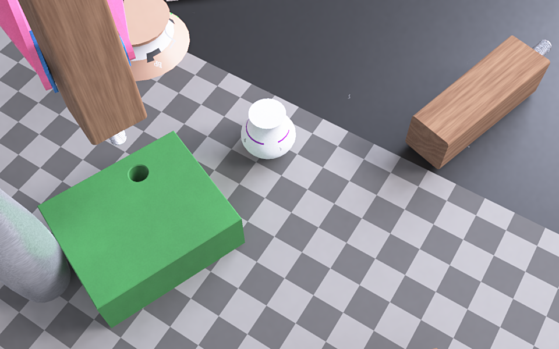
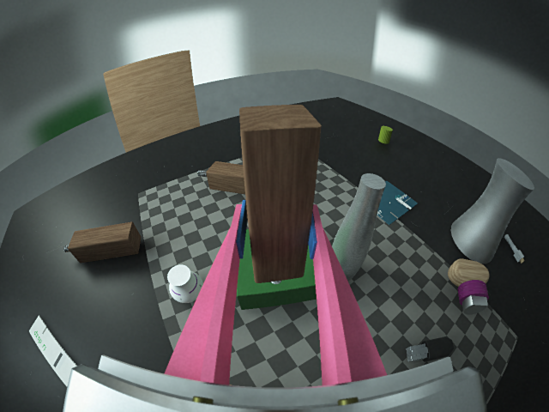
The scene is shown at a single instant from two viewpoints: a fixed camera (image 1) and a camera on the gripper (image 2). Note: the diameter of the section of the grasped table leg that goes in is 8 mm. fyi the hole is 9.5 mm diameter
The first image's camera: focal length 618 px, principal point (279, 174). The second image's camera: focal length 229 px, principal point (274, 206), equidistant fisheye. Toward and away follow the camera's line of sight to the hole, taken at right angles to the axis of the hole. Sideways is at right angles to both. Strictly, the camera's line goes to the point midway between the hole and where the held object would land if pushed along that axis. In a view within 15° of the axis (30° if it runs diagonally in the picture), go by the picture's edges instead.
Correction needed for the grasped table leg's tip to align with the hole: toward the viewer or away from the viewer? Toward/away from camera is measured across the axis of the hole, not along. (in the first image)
Toward

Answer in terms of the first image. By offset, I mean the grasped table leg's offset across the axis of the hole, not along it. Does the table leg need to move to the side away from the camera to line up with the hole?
No

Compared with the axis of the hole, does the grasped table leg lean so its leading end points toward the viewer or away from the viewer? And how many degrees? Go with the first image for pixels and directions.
0°

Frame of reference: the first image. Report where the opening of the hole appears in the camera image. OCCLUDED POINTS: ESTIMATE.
(138, 173)

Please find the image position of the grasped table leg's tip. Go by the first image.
(118, 138)

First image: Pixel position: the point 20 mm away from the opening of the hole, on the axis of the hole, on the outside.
(129, 150)

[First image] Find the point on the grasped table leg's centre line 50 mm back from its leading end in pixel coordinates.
(90, 69)

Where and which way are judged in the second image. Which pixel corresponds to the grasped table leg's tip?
(276, 279)

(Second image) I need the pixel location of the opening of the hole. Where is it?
(272, 276)

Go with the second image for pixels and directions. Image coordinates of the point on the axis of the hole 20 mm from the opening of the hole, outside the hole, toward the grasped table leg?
(272, 262)

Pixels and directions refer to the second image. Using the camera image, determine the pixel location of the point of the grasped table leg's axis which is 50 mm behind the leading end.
(276, 226)

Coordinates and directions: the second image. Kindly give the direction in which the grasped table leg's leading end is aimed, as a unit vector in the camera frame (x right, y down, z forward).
[0.00, 0.75, 0.66]

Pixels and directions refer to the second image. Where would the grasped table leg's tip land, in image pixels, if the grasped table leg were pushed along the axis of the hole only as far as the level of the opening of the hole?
(276, 290)

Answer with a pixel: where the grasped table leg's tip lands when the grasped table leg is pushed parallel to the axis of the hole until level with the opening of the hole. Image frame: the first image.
(125, 157)

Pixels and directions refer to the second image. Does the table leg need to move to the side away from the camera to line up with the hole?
Yes

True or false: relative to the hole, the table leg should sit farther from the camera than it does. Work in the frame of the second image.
True
